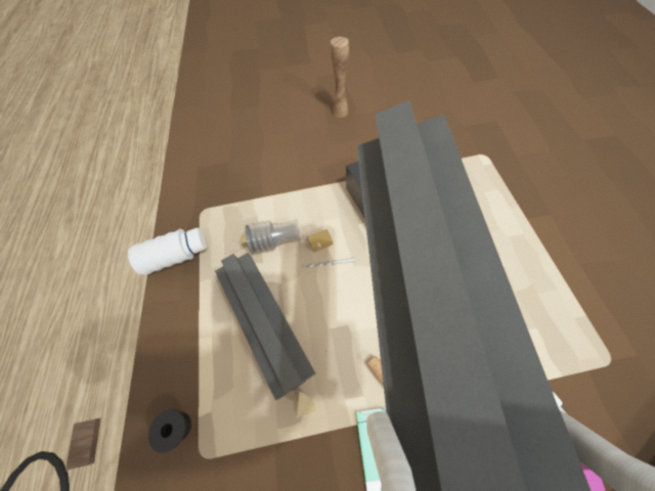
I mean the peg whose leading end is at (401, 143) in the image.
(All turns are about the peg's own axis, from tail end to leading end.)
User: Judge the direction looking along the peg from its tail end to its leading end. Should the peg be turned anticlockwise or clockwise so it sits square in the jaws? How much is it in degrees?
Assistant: Clockwise, 25 deg
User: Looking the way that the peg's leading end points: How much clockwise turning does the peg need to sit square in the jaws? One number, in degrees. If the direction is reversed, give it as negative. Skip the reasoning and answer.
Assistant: 25
